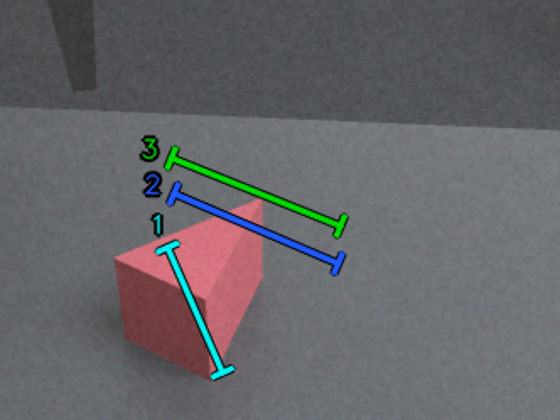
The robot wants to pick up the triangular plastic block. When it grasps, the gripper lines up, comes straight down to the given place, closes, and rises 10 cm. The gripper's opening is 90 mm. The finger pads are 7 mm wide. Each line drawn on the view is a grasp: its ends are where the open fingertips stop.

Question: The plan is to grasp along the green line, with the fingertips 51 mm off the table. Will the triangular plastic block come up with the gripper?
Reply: No.
